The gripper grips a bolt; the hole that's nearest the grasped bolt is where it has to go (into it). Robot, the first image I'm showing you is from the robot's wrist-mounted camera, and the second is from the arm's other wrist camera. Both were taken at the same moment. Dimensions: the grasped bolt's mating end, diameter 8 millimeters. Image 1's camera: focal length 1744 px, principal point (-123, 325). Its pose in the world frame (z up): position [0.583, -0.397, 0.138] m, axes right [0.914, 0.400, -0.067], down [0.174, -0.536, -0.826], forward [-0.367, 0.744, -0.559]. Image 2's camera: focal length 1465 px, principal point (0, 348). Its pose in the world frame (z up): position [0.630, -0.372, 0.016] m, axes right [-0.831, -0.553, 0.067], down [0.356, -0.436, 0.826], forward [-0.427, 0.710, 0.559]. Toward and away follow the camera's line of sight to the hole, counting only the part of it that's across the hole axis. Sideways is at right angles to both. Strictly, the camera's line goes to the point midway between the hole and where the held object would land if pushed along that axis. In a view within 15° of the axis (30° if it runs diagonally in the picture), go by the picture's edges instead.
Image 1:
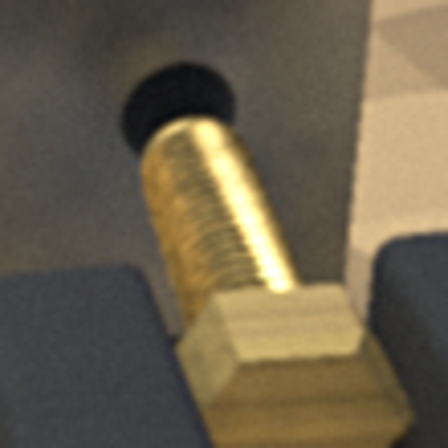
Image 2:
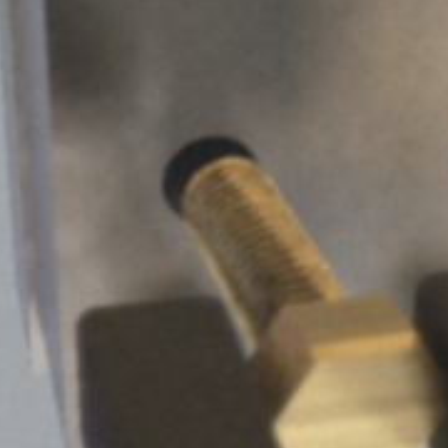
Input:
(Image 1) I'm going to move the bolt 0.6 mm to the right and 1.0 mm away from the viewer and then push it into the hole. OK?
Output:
No. That move goes the wrong way. Tilt the bolt's back end 3.2 degrees to the right, pivoting on its tip. Move the bolt 0.6 mm to the right and 1.0 mm toward the viewer. Then slide it straight in.
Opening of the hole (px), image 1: (178, 115)
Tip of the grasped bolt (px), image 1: (194, 165)
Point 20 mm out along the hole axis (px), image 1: (249, 255)
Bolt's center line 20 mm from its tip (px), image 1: (249, 318)
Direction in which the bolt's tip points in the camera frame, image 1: [-0.02, -0.55, 0.83]
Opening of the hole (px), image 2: (210, 180)
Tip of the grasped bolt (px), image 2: (225, 197)
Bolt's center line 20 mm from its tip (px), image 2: (301, 324)
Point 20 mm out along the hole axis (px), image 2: (264, 299)
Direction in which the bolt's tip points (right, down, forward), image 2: [-0.15, -0.55, 0.82]
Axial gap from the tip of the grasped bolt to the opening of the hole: 5.6 mm
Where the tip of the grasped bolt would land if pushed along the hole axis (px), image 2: (212, 168)
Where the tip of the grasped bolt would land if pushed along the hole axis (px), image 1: (176, 130)
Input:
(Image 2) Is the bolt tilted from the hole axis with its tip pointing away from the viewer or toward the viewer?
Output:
Toward
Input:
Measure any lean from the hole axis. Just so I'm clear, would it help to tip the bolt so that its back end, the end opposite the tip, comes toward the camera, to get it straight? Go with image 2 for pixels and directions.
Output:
Yes
